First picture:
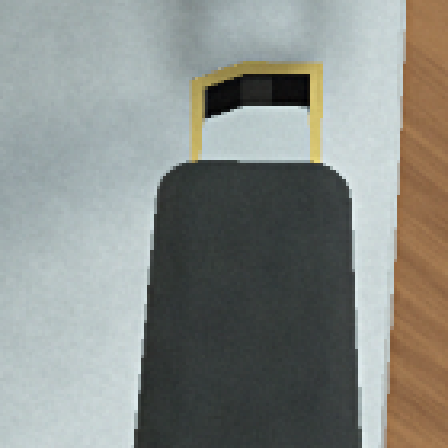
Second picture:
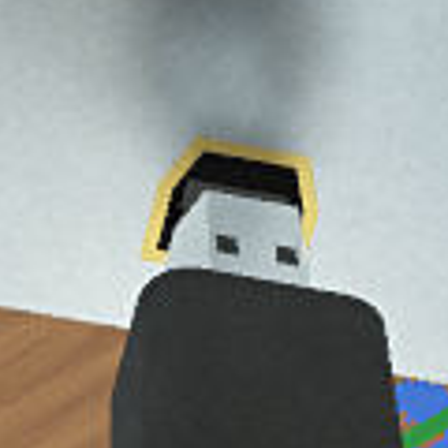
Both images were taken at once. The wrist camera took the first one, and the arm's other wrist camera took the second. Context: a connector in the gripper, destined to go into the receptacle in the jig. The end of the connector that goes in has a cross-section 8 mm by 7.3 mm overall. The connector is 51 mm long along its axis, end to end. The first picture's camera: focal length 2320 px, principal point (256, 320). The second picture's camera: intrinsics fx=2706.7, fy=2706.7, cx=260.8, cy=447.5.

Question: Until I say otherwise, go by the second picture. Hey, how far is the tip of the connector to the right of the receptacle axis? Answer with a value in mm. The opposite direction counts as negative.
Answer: -0.1
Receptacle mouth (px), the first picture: (256, 124)
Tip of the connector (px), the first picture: (255, 154)
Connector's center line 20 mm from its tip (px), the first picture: (251, 319)
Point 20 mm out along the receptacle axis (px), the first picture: (252, 280)
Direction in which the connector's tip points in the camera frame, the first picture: [0.01, -0.57, 0.82]
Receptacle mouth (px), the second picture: (235, 210)
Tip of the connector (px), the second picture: (237, 247)
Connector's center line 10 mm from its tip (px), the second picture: (244, 345)
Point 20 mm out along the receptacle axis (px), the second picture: (251, 408)
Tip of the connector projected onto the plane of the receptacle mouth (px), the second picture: (234, 210)
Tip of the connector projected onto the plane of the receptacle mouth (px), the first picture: (256, 124)
